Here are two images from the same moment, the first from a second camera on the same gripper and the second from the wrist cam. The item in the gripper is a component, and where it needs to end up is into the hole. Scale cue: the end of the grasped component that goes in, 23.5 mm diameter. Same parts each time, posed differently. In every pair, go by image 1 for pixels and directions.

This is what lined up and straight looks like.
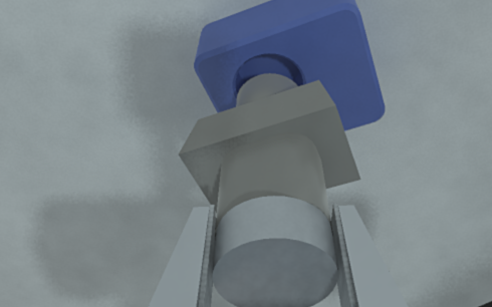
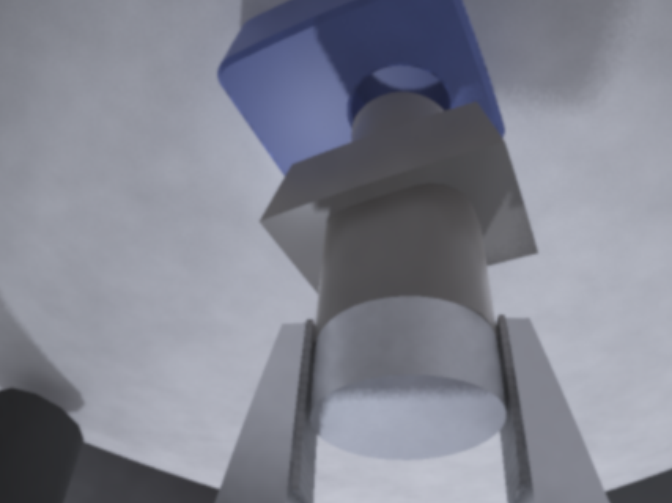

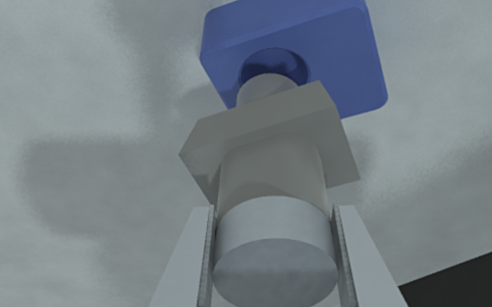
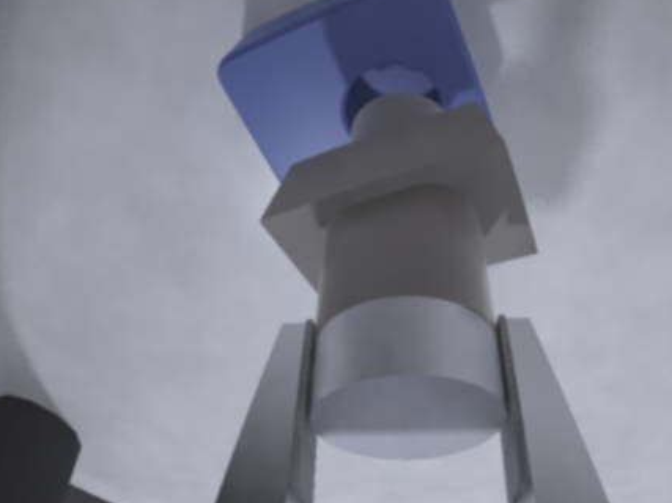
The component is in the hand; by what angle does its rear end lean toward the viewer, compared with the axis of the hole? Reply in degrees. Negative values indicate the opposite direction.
9

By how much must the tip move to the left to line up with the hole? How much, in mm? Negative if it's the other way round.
-2
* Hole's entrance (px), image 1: (274, 78)

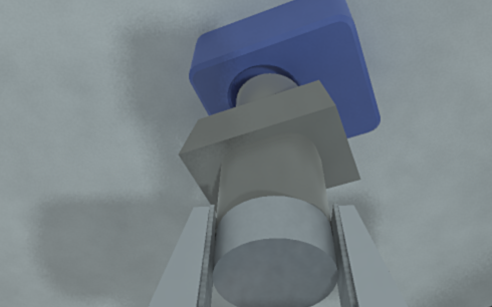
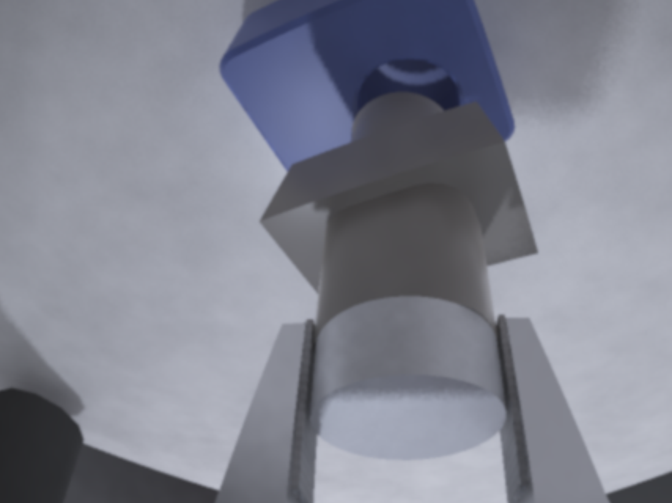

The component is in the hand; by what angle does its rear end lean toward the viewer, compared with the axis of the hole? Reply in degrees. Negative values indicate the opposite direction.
0

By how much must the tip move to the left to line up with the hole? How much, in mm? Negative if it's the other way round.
2
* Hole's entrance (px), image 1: (264, 97)

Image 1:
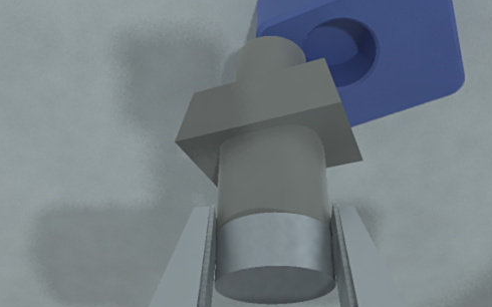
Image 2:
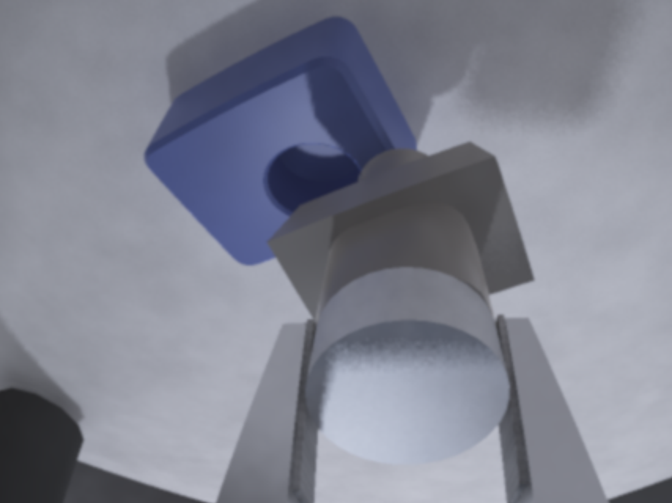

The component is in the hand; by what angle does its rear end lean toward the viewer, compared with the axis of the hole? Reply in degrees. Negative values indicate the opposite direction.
-16

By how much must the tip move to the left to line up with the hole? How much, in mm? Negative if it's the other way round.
-22
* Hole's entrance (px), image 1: (338, 56)

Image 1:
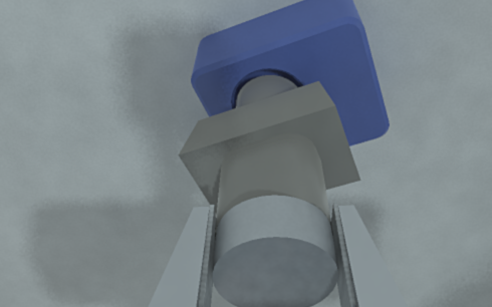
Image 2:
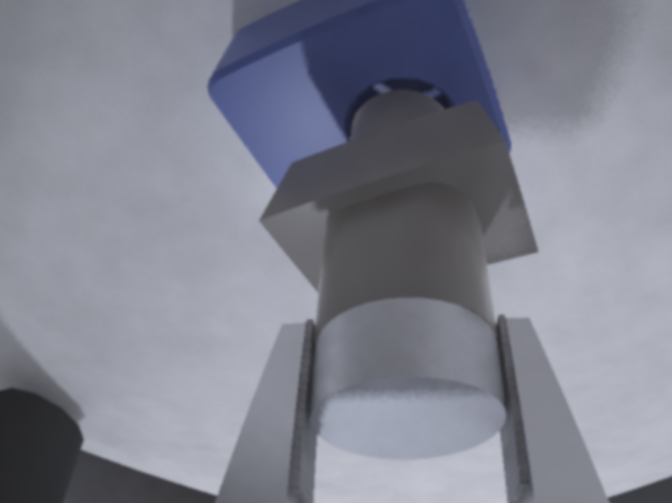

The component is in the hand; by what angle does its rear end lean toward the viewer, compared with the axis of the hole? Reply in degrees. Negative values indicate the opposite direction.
0

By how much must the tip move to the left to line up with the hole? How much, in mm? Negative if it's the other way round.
0
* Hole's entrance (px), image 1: (269, 102)
